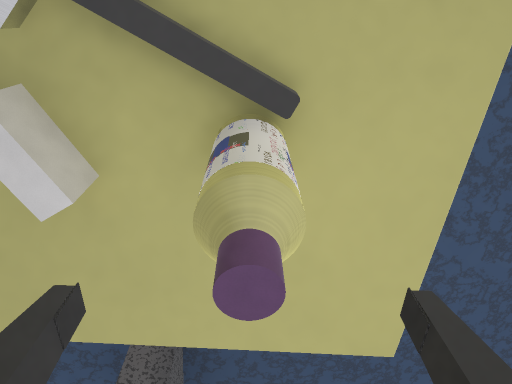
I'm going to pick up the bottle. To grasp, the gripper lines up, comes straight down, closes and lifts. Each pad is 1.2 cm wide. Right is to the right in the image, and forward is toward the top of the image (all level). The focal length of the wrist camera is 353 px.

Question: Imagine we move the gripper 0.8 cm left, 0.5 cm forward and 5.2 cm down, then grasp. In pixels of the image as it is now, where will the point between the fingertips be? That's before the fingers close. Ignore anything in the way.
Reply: (228, 204)

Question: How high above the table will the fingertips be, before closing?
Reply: 13.2 cm

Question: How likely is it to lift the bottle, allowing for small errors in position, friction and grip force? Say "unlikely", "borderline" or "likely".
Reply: unlikely

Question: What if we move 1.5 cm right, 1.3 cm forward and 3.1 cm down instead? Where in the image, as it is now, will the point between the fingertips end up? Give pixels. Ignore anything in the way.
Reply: (286, 211)

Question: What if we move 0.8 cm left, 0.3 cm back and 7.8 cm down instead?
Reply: (232, 193)
